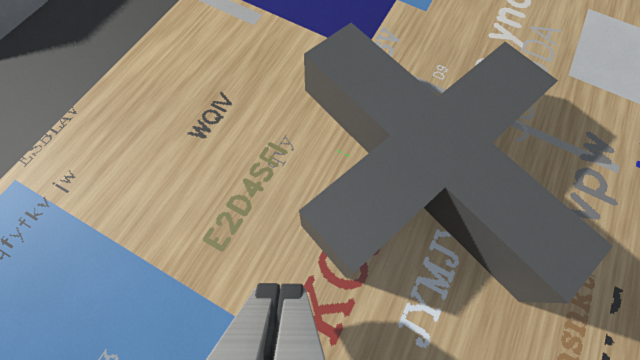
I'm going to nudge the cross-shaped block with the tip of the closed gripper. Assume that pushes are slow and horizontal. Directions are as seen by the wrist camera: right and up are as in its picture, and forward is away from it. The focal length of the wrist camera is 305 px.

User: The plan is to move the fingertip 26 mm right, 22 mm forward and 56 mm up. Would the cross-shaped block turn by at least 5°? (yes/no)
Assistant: yes
